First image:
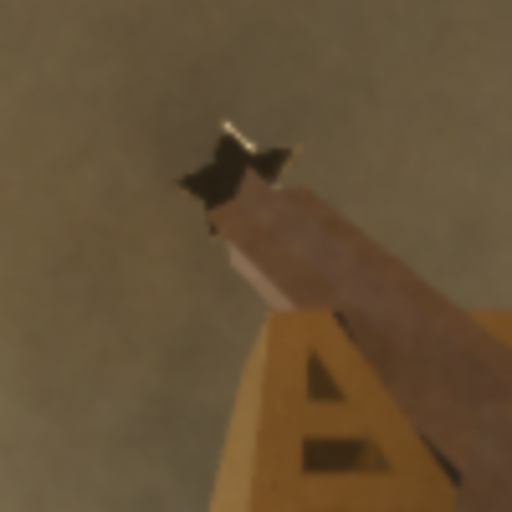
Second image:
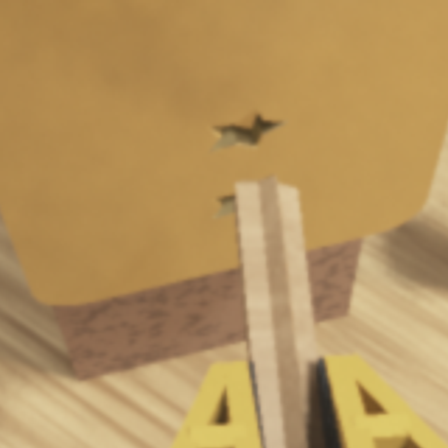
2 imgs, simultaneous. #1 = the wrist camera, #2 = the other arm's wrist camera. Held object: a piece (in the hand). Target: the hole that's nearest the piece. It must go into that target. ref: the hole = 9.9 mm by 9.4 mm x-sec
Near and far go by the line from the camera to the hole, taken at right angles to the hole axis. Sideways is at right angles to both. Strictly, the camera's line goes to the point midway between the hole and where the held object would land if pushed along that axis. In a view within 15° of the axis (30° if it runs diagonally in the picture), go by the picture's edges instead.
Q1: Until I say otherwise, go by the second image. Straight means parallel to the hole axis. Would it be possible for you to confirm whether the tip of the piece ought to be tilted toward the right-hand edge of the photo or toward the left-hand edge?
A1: It ought to be tilted toward the left-hand edge.

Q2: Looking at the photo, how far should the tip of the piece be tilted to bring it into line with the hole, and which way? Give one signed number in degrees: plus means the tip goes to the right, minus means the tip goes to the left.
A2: -9°
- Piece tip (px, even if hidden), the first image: (252, 212)
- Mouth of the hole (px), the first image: (238, 183)
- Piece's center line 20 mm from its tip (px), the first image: (365, 314)
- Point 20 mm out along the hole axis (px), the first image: (292, 273)
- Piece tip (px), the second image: (262, 186)
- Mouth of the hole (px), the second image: (244, 132)
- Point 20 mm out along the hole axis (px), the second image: (288, 284)
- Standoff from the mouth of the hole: 8 mm
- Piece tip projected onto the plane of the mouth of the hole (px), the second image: (246, 132)
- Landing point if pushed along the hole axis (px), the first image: (234, 182)
